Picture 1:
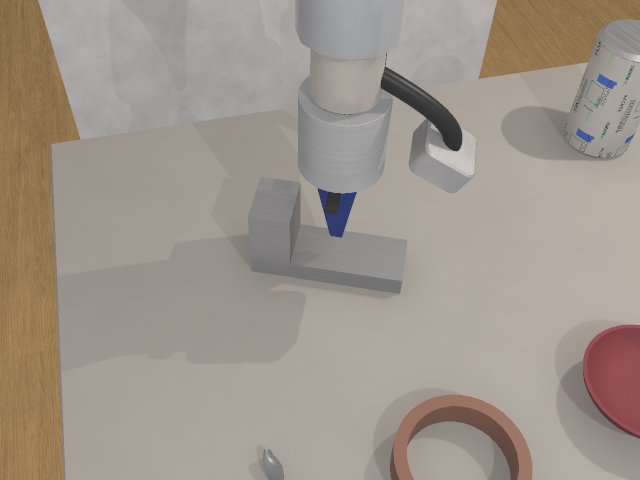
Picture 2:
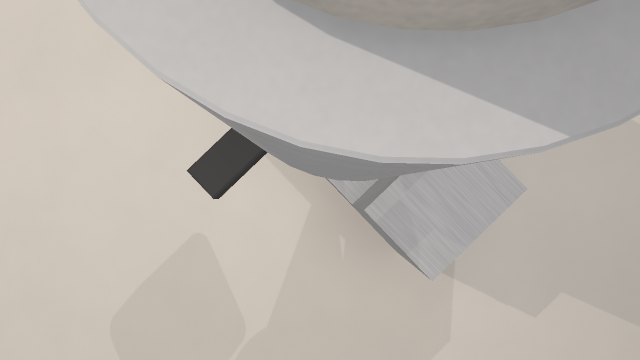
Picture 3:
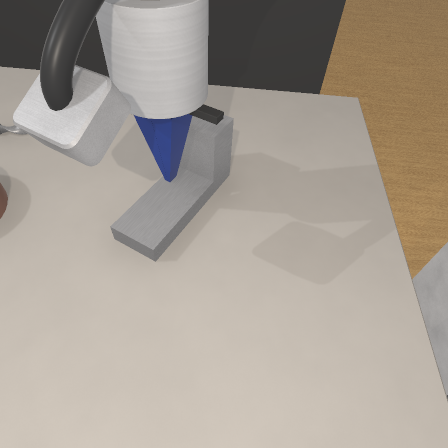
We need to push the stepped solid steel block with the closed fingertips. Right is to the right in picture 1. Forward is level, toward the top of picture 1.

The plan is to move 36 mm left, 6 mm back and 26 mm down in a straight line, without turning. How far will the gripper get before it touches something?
About 31 mm
